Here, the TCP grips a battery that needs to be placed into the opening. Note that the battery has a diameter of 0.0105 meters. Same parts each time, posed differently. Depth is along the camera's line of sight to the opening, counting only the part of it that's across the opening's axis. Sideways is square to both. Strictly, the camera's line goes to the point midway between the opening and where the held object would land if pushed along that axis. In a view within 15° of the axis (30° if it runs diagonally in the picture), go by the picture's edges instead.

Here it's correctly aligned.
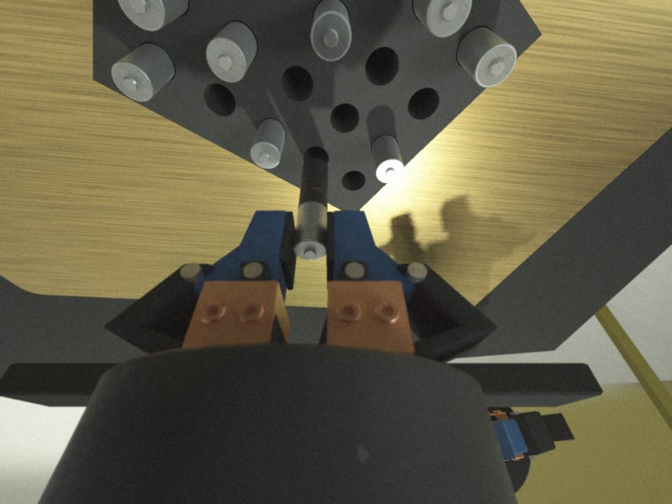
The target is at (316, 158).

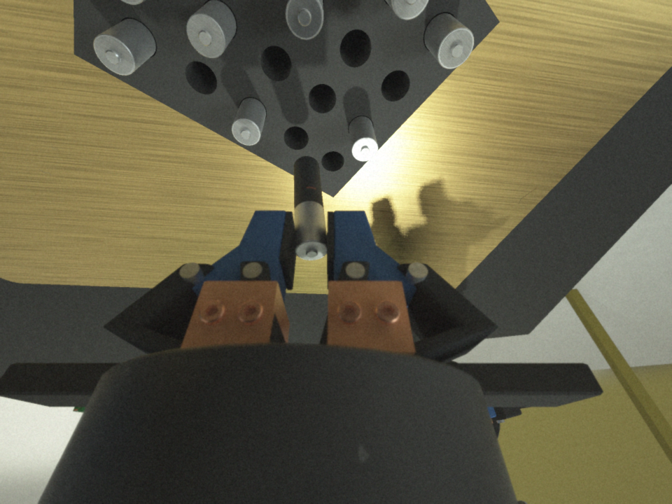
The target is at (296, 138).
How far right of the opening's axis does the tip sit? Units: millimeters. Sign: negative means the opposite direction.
5.2

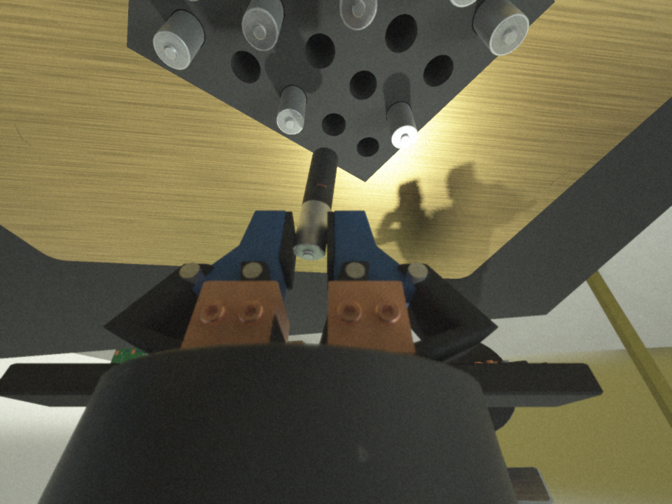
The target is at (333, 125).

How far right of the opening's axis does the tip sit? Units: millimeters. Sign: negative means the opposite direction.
-3.5

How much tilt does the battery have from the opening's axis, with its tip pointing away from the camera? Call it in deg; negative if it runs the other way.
-3

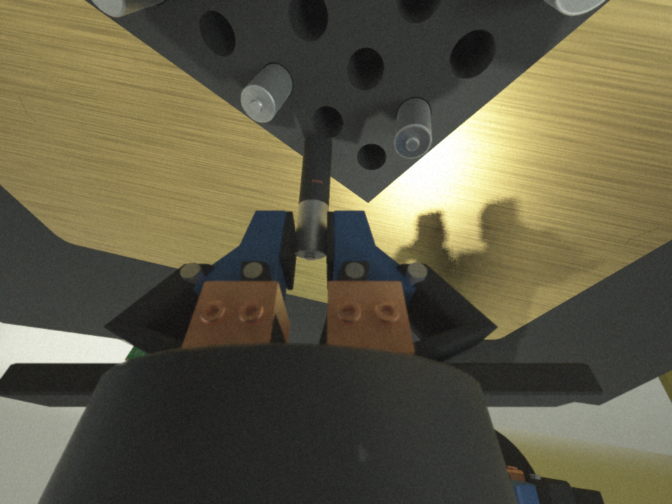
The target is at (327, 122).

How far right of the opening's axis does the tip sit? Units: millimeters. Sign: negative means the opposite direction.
0.0

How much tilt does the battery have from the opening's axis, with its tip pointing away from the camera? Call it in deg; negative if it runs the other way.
-15

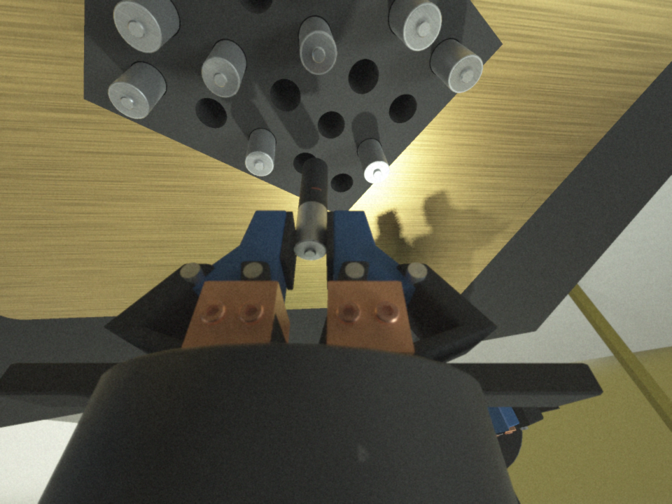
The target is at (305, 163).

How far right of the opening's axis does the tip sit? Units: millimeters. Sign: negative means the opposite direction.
4.1

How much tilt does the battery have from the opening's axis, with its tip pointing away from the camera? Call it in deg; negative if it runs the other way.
0

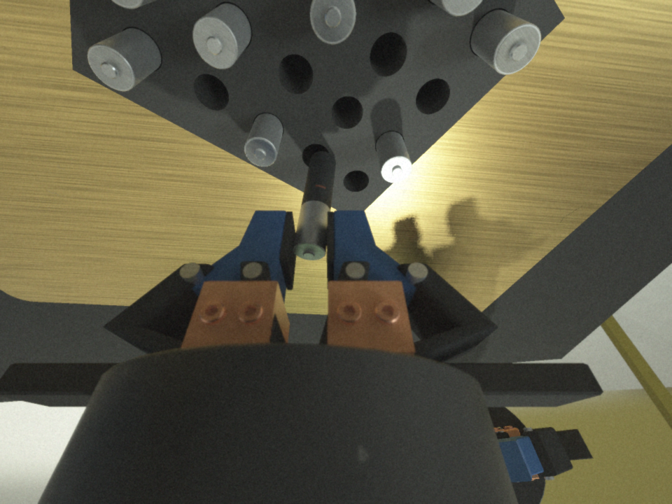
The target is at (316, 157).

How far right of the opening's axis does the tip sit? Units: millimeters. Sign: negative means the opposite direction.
3.0

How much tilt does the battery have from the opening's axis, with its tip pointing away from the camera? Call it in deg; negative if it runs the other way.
-7

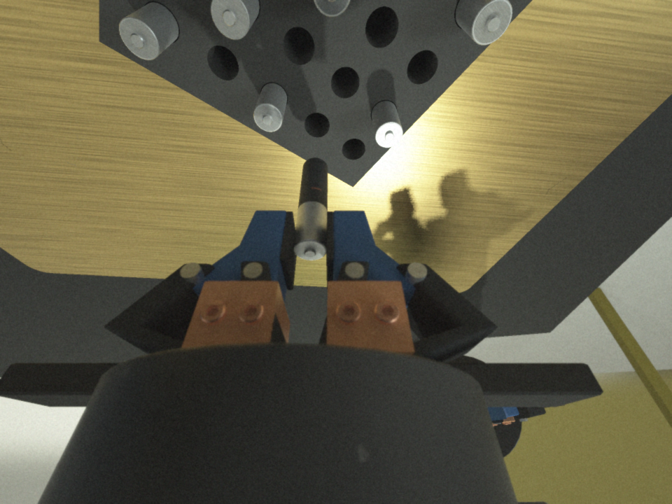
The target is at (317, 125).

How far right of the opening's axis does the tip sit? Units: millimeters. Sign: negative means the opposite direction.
0.5

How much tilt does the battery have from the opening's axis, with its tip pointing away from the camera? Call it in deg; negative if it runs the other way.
2

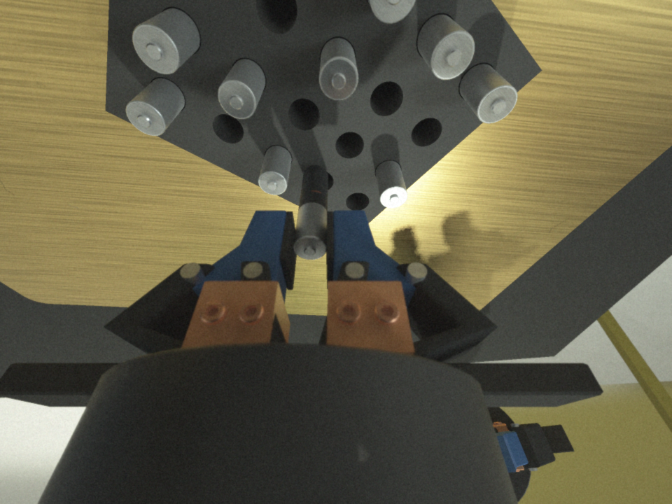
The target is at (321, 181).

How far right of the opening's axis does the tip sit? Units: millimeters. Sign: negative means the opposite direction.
-2.4

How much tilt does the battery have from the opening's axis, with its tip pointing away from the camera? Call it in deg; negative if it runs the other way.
6
